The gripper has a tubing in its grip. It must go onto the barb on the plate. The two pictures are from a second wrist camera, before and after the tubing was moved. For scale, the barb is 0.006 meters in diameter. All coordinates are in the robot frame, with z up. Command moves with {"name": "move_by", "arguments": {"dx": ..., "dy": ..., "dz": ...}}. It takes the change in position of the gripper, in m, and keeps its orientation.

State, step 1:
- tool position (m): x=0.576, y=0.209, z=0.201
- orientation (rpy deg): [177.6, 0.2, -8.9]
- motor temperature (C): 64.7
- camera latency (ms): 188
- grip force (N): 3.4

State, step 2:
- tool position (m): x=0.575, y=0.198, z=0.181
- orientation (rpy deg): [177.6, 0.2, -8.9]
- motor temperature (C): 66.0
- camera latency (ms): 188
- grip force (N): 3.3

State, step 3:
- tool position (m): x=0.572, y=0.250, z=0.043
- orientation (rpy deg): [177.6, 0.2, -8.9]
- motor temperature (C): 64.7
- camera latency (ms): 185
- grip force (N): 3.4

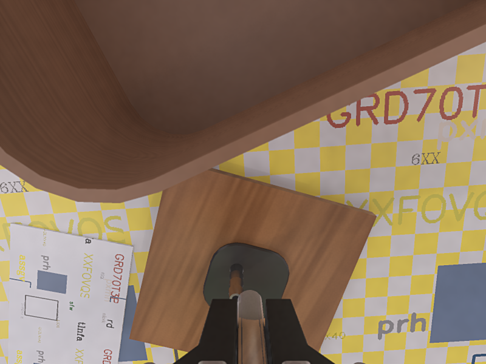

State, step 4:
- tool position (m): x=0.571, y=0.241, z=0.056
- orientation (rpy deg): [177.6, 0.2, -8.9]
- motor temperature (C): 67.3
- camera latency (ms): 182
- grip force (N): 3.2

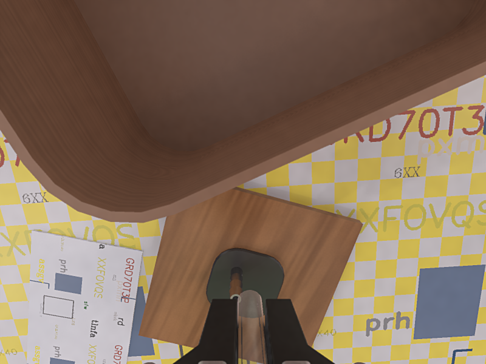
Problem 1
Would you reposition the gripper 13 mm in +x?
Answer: {"name": "move_by", "arguments": {"dx": 0.013, "dy": 0.000, "dz": 0.000}}
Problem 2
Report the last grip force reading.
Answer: 3.2 N
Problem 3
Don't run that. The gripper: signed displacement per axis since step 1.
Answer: x=-0.005, y=0.032, z=-0.145
